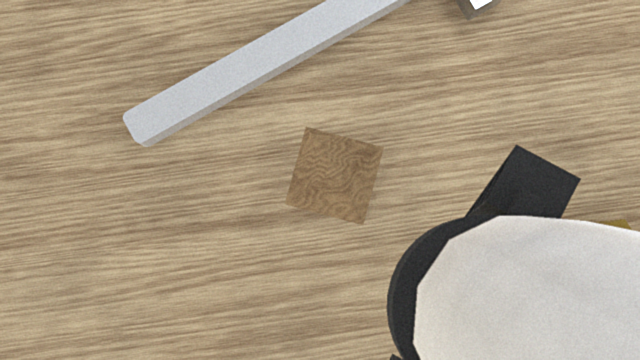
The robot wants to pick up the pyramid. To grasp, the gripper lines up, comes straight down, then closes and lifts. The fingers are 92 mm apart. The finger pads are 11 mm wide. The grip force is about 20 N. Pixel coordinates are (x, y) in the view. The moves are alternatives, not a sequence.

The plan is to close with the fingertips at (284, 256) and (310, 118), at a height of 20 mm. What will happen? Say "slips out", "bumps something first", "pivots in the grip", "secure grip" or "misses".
misses

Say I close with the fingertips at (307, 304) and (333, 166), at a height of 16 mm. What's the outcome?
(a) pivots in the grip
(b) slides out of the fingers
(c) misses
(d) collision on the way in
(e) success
d

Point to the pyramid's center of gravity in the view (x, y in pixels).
(334, 174)
